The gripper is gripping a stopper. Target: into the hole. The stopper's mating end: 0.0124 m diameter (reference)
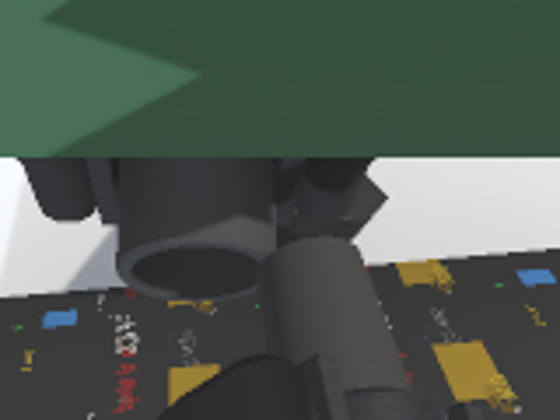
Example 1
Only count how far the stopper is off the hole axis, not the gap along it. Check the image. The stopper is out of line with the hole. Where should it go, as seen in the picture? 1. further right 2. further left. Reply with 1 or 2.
2
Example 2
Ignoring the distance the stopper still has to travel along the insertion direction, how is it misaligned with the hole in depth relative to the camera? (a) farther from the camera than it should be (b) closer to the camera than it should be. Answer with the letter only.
b
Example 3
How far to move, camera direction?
3.8 mm away from the camera.
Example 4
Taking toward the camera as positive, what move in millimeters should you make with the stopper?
-3.8 mm
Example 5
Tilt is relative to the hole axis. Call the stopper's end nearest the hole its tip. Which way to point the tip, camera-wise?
Toward the camera.
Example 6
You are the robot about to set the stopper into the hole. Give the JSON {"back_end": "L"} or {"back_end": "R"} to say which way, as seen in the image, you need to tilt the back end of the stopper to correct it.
{"back_end": "L"}
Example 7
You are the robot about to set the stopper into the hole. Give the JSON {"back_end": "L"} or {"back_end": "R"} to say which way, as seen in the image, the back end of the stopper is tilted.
{"back_end": "R"}
